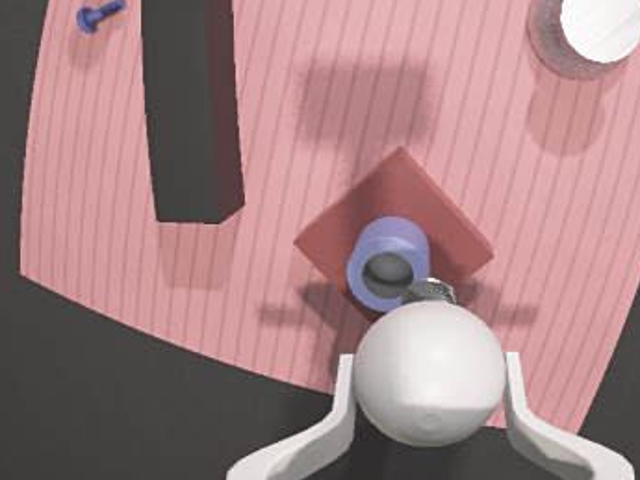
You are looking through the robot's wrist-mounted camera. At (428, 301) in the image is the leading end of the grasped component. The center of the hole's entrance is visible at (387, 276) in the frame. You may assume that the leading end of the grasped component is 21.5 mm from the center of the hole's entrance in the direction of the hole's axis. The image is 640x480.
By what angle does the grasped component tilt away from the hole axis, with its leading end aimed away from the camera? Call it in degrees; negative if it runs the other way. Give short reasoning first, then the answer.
If it were straight, the grasped component would be seen about 25° from end-on
It's seen about 28° from end-on
Its tail end leans 28 - 25 = 3° away from the camera, so its leading end points toward the camera
So: -3

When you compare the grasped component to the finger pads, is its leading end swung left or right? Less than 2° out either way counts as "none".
none

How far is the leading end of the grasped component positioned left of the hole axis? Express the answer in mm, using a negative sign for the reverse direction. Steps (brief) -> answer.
Leading end at (428, 301), hole at (387, 276)
Gap along the axis ≈ 21.5 mm
Pushed straight in, it lands at (428, 275)
Its miss has a component of 40.7 px right
Scale that way ≈ 2.94 px/mm
Offset = 40.7 / 2.94 = 13.8 mm
So: -13.8

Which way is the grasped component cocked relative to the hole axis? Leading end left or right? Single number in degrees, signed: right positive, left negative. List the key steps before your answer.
Leading end at (428, 301)
50 mm back along its center line: (429, 403)
If it were straight, that would be at (427, 392)
The difference has a component of 3.5 px right
At about 4.58 px/mm, that's 3.5 / 4.58 = 0.8 mm
Its tail end leans asin(0.8 / 50) = 1° that way, so its leading end points left
So: -1

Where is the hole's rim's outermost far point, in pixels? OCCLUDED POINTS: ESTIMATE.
(385, 298)

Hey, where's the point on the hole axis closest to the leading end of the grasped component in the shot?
(382, 301)
